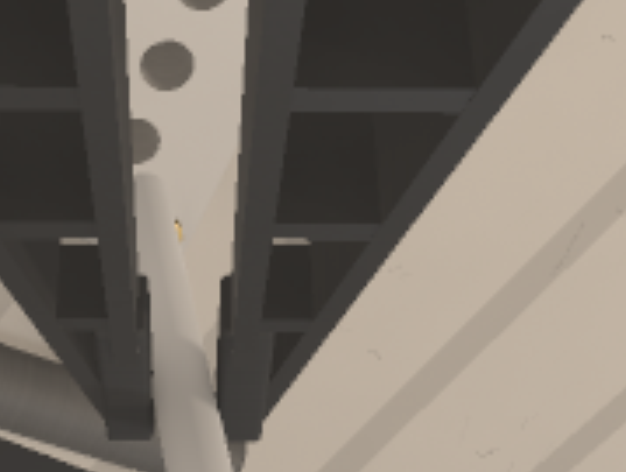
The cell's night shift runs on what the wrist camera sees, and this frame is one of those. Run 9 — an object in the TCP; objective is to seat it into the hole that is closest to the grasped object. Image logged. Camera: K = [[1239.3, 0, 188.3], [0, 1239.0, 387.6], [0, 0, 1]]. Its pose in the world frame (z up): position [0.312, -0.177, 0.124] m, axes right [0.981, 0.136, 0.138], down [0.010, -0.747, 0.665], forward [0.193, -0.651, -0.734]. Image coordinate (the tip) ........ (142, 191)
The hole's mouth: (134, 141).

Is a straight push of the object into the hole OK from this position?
Yes. It's lined up and straight, so slide it straight in.
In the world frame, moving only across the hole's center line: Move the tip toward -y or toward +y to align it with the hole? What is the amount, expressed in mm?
0 mm
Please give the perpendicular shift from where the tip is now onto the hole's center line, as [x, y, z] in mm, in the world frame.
[0.3, -0.1, 0.0]
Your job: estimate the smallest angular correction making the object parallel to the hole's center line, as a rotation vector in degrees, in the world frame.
[0, 0, 0]
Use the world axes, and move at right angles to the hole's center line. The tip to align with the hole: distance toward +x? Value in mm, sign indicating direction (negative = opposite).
0
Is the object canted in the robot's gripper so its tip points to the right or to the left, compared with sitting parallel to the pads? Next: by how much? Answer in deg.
left, 8.1°
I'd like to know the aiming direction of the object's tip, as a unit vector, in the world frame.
[0.00, 0.00, -1.00]
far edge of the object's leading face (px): (145, 208)
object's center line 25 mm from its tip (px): (164, 300)
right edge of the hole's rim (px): (159, 136)
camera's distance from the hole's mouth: 18.8 cm
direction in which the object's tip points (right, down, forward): [-0.14, -0.66, 0.73]
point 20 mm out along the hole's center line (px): (149, 217)
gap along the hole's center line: 14 mm
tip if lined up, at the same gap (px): (144, 192)
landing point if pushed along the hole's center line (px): (132, 141)
